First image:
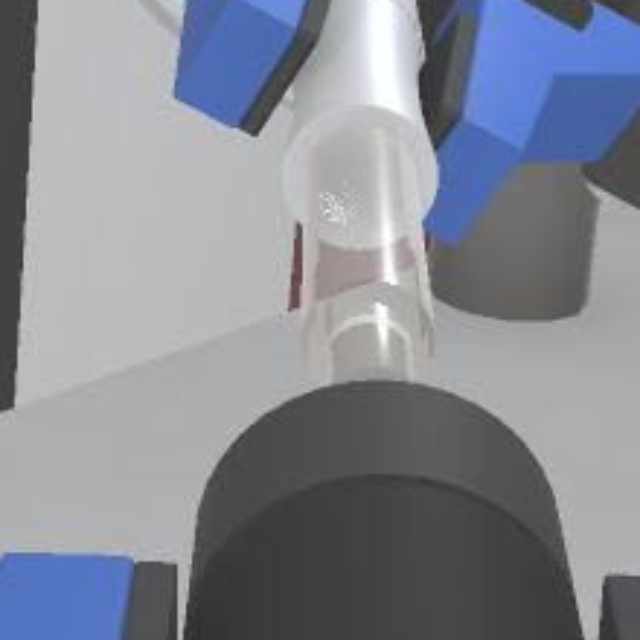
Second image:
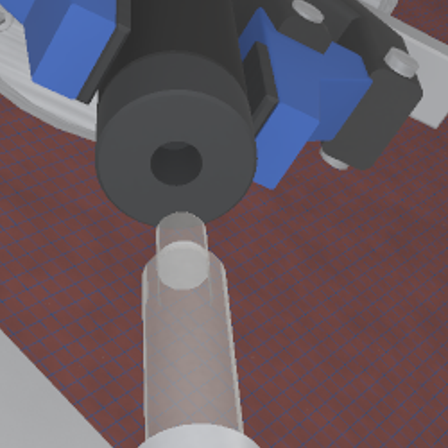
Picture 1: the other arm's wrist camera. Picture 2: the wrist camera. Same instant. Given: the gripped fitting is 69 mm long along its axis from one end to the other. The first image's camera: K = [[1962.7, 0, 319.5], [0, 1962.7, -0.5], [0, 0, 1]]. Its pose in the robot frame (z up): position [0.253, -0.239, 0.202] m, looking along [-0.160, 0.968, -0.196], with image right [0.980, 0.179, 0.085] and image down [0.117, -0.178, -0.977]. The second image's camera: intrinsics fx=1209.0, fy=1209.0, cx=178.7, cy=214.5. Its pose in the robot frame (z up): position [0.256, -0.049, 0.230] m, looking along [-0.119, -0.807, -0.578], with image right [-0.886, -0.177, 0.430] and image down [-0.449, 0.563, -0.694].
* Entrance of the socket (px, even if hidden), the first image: (377, 538)
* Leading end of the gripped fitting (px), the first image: (371, 406)
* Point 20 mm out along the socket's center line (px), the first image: (368, 340)
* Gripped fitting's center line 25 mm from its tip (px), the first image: (361, 216)
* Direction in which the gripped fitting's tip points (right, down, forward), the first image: [0.00, 0.30, -0.96]
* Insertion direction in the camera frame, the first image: [0.00, 0.30, -0.95]
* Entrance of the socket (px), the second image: (176, 163)
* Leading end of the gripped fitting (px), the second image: (181, 231)
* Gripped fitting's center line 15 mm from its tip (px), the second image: (187, 332)
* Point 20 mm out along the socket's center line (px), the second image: (183, 278)
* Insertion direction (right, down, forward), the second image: [-0.04, -0.56, 0.83]
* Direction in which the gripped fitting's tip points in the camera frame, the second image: [-0.04, -0.56, 0.83]
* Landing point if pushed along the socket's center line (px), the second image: (176, 163)
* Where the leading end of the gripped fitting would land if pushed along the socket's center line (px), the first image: (377, 538)
